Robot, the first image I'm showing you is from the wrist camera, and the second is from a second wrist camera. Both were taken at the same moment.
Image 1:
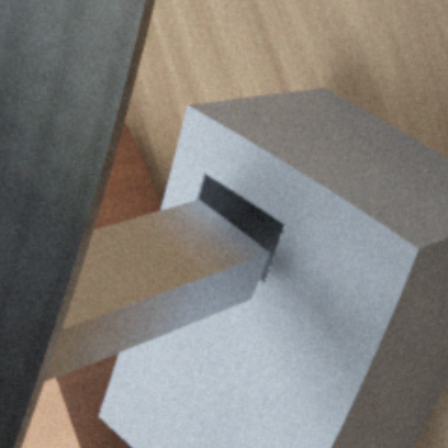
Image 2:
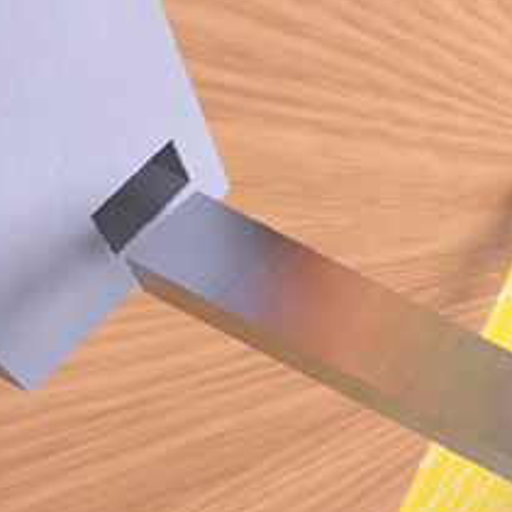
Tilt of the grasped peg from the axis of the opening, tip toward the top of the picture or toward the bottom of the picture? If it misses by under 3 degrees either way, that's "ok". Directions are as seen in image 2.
ok
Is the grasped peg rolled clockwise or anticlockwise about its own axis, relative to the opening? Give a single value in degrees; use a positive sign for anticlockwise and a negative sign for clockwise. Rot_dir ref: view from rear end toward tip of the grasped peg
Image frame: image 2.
-3.4
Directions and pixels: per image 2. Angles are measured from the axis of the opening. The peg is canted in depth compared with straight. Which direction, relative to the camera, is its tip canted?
Away from the camera
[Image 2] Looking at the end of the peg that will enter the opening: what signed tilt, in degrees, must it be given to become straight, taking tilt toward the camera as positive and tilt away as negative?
2.0°
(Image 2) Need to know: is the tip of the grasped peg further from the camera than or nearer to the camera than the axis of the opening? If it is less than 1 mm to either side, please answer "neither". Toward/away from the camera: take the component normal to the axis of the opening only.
Nearer
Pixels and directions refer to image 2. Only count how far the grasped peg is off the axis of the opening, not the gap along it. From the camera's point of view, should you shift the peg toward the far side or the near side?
The far side
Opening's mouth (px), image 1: (234, 227)
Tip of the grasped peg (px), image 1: (225, 248)
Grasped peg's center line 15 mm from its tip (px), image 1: (148, 275)
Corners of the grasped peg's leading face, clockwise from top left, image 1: (198, 199), (269, 253), (251, 299), (184, 244)
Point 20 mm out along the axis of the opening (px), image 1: (136, 254)
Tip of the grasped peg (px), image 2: (169, 239)
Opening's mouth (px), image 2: (144, 198)
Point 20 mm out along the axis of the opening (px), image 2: (285, 273)
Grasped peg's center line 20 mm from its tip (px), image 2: (312, 313)
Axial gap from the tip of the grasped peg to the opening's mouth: 6.2 mm
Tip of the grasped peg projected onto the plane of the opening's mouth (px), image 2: (125, 216)
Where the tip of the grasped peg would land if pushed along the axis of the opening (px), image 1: (253, 240)
